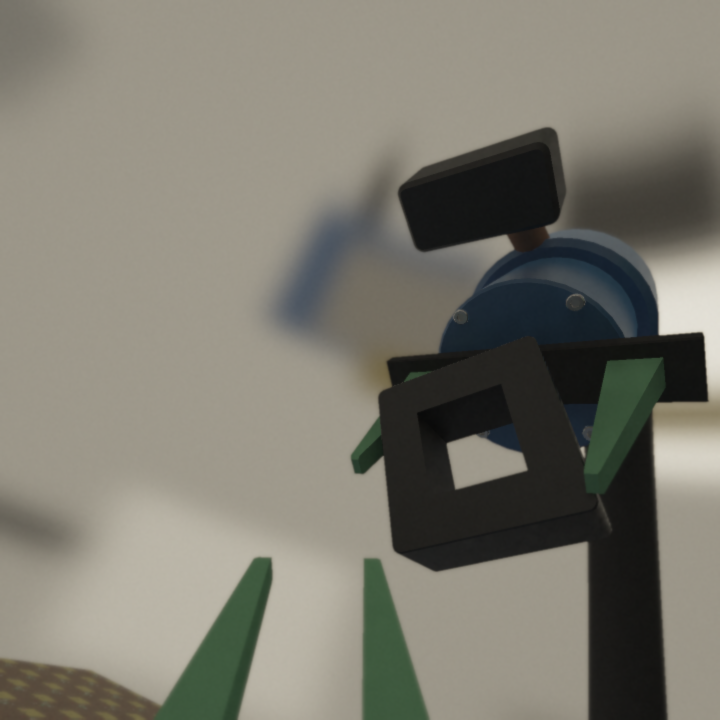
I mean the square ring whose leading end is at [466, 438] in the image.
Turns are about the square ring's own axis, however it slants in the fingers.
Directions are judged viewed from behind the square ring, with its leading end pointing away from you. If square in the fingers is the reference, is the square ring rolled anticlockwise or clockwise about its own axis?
Clockwise
